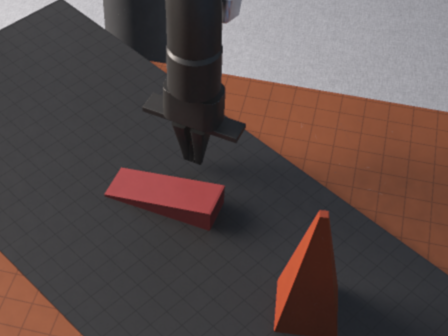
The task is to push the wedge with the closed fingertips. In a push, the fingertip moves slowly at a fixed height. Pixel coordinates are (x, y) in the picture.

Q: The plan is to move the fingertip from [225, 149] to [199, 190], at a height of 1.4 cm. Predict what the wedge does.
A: It slides, and turns clockwise by about 10° (seen from above).
